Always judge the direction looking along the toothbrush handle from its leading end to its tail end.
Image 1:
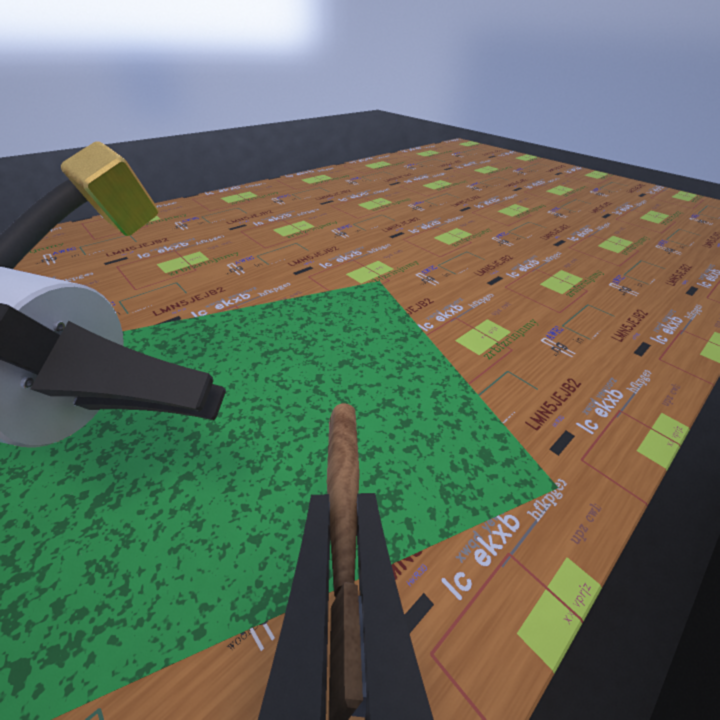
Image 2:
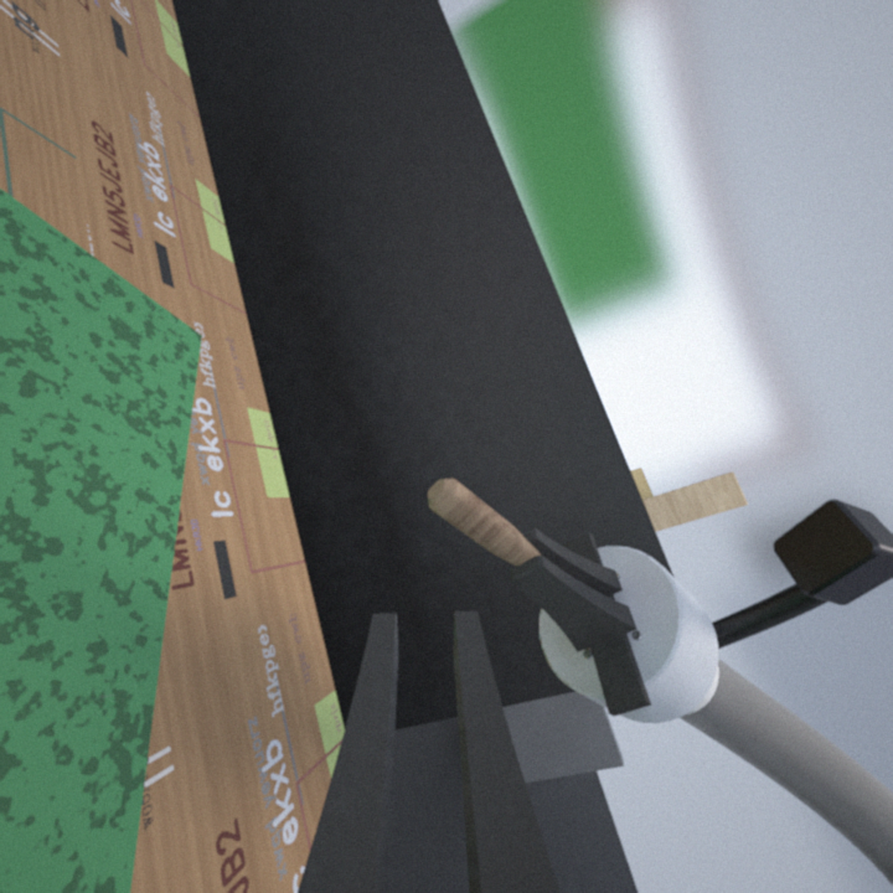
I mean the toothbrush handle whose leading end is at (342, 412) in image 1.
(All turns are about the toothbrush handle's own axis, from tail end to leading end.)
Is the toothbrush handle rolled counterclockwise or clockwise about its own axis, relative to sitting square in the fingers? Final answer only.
Counterclockwise
